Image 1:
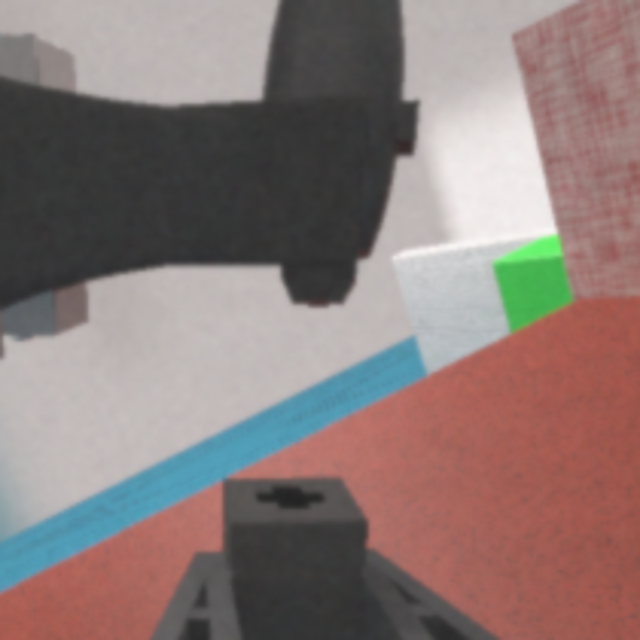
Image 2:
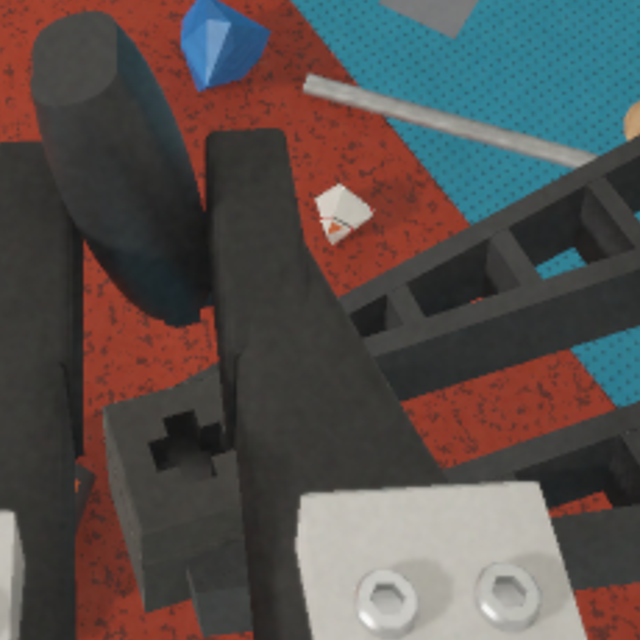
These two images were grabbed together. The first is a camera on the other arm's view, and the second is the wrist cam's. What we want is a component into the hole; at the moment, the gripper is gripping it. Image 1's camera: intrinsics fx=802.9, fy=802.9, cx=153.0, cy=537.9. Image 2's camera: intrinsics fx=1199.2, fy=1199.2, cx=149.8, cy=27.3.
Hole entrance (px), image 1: (290,497)
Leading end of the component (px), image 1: (317,303)
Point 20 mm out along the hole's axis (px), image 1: (296,363)
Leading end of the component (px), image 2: (187,301)
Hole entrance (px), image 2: (189,446)
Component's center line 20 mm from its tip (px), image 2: (138,195)
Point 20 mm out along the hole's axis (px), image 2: (187,359)
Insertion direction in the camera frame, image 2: [0.03, 0.76, 0.65]
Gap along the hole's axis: 28.1 mm
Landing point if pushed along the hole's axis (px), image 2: (189,429)
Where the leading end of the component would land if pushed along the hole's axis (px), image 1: (307,498)

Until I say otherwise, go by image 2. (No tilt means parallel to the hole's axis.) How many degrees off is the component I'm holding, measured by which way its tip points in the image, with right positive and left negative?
14.9°

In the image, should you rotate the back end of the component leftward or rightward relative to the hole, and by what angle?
Rightward, 14.9°

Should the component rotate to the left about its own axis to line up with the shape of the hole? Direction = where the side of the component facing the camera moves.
No

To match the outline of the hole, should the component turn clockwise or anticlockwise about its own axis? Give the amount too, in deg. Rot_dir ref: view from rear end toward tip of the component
13.9° anticlockwise

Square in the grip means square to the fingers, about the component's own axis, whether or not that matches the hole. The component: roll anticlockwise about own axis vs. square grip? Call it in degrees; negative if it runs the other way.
0.0

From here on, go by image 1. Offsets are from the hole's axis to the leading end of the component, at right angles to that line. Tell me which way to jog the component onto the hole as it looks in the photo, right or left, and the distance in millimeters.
Left, 2.5 millimeters

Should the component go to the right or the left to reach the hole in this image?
The left
